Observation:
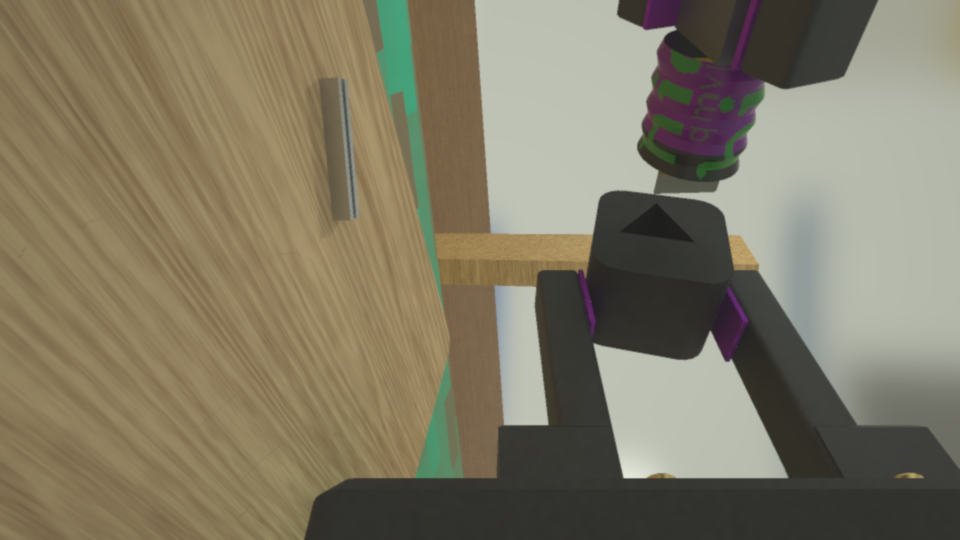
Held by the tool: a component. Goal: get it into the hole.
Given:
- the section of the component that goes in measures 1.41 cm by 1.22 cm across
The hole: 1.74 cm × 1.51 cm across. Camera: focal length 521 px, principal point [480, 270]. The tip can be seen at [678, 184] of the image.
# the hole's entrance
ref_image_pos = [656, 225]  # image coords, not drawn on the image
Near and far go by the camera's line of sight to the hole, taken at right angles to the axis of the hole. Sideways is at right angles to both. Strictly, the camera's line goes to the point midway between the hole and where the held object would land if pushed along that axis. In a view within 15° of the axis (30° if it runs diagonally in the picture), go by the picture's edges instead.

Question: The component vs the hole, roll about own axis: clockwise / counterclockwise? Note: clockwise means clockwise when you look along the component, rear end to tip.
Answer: counterclockwise
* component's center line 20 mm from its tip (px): [702, 98]
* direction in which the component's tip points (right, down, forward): [0.00, 0.76, 0.65]
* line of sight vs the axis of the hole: 57 deg
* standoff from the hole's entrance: 11.7 mm
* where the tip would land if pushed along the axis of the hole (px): [666, 226]
